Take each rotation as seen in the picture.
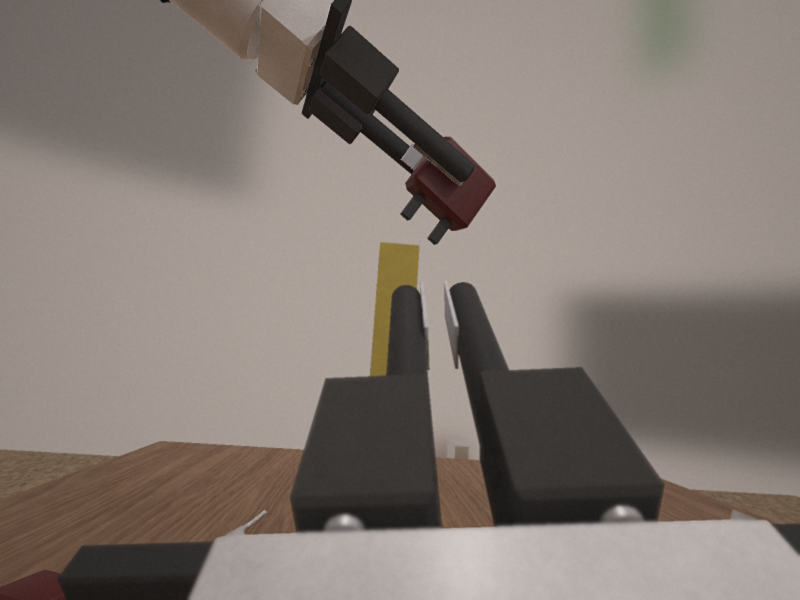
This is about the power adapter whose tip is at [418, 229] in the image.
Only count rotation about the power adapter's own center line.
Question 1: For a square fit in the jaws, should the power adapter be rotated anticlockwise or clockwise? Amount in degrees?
anticlockwise, 4.4°
